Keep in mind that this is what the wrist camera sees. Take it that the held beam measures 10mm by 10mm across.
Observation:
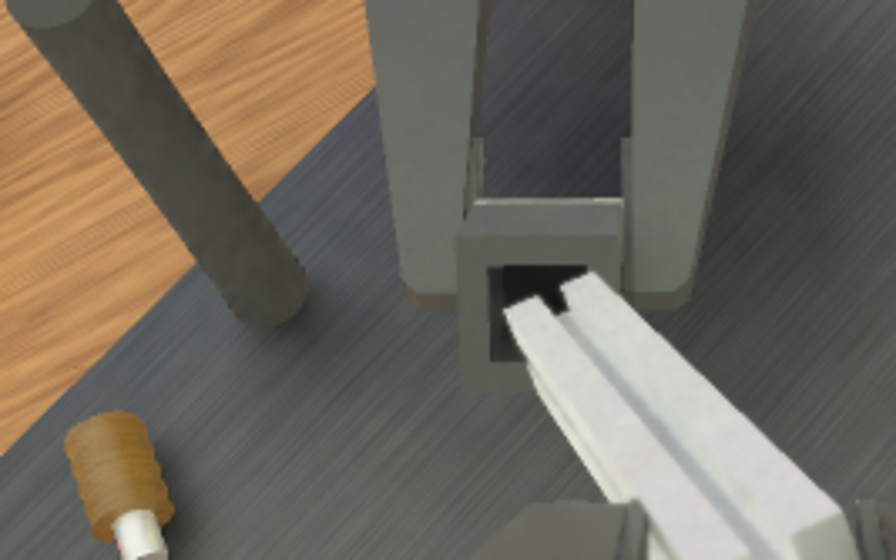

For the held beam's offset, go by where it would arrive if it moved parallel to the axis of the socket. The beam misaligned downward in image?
No

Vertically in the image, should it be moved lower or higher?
Lower

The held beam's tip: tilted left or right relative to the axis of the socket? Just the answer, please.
left

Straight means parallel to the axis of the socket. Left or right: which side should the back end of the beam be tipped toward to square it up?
Left

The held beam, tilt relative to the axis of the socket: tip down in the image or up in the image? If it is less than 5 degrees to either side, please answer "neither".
neither

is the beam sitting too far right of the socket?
yes

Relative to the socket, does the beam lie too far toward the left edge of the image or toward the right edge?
It lies too far toward the right edge.

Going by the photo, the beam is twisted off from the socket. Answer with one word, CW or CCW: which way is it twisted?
CCW

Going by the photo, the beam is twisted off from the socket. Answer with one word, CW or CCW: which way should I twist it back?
CW
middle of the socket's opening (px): (538, 314)
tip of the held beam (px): (566, 334)
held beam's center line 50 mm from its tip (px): (686, 479)
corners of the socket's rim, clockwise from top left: (487, 265), (587, 265), (589, 361), (490, 362)
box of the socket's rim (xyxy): [487, 265, 589, 362]
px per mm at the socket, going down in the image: 8.6
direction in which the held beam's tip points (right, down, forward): [-0.27, -0.25, 0.93]
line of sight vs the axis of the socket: 14 degrees
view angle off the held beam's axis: 17 degrees

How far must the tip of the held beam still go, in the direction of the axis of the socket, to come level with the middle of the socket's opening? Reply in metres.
Unclear from nearly end-on: roughly 0.002 to 0.023 m. A side view would help.
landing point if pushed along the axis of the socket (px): (573, 297)
